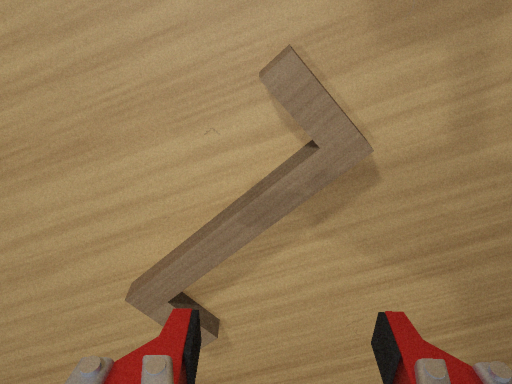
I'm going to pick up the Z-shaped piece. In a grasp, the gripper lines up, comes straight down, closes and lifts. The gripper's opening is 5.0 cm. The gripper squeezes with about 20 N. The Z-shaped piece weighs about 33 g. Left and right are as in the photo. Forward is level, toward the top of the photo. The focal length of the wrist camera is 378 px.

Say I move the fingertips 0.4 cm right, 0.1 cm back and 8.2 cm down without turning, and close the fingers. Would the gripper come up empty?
No.

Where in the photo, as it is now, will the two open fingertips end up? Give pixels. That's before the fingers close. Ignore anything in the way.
(231, 189) and (336, 190)
